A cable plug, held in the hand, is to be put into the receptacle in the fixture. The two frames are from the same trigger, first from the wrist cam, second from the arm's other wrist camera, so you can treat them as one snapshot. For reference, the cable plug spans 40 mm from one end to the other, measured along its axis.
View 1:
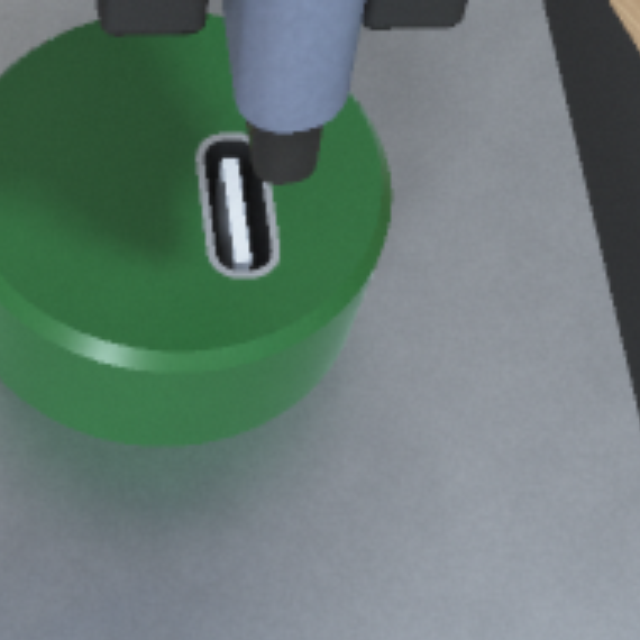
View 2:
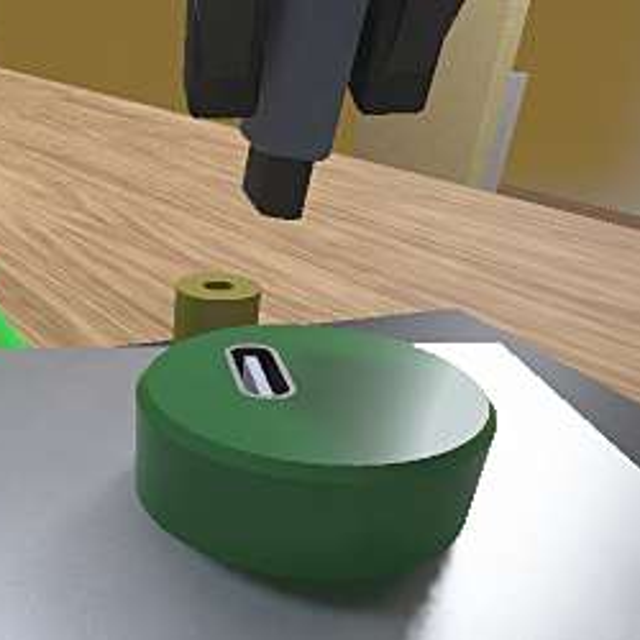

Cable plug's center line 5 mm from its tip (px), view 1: (281, 64)
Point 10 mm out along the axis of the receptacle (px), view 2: (266, 301)
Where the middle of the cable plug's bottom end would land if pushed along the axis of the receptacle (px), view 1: (239, 262)
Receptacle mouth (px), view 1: (237, 204)
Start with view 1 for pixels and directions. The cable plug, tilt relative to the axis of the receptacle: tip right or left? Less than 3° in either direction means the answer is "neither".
Right
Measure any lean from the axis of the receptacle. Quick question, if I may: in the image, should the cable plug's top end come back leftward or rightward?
It should come back 6° rightward.
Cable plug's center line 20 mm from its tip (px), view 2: (306, 26)
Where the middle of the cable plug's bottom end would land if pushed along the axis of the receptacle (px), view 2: (253, 349)
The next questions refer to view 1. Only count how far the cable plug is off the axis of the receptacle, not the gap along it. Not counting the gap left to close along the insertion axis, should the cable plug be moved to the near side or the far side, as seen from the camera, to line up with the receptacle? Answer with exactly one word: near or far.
far
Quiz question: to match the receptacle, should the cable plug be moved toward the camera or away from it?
Away from it
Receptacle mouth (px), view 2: (258, 370)
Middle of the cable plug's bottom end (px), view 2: (269, 203)
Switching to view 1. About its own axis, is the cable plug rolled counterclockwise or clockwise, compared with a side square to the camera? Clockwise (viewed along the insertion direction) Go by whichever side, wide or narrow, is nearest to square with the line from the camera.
Counterclockwise
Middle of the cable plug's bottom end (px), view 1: (276, 109)
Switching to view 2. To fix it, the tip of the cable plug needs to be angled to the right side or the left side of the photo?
It needs to be angled to the right side.
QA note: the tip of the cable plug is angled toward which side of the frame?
Left
